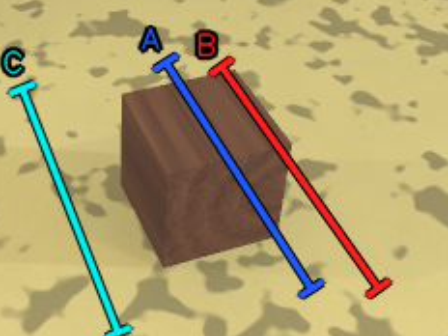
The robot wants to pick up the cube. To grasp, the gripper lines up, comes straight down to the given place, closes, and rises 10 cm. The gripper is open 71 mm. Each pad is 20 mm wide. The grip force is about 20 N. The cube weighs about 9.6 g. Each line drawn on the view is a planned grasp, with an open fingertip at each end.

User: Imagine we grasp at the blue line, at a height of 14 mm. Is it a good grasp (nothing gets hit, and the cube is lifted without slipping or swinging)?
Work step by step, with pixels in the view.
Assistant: Open fingertips: [165, 62] and [311, 289]
Way in: clear.
The fingers overlap it by 11 mm from their tips.
Width at the pads: 24 mm
Once gripped, the pads press on it head-on.
Weight: about 9.6 g
Center of mass: [200, 166], 6 mm horizontally from the middle of where it's gripped
The pads can hold that.
Answer: Yes
